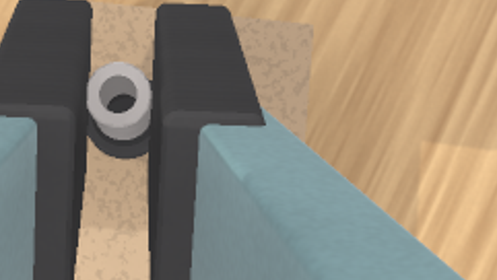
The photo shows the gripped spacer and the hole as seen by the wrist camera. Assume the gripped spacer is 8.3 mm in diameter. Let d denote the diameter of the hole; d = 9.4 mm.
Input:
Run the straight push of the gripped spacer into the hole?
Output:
Yes. It's lined up and straight, so slide it straight in.
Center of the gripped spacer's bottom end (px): [123, 110]
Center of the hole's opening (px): [124, 113]
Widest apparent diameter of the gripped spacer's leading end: 59 px
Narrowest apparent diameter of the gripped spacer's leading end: 58 px
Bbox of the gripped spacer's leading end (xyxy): [94, 81, 152, 140]
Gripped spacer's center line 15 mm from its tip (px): [119, 97]
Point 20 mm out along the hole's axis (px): [117, 93]
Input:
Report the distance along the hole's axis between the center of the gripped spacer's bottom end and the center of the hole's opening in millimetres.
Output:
Can't tell exactly from nearly end-on: roughly 0 to 12 mm. A side view would help.
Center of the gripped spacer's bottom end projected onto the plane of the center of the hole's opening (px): [123, 110]
